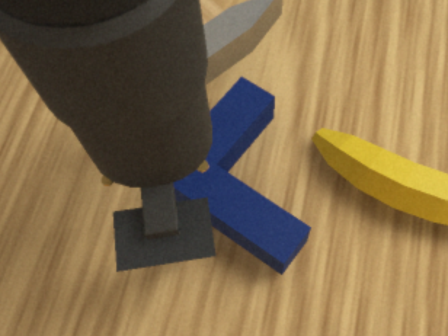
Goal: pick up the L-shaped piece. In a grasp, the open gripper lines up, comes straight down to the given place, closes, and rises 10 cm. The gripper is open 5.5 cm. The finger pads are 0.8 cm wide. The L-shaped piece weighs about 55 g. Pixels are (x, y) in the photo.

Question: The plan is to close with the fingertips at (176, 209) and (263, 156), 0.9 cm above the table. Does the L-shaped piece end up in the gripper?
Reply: Yes.
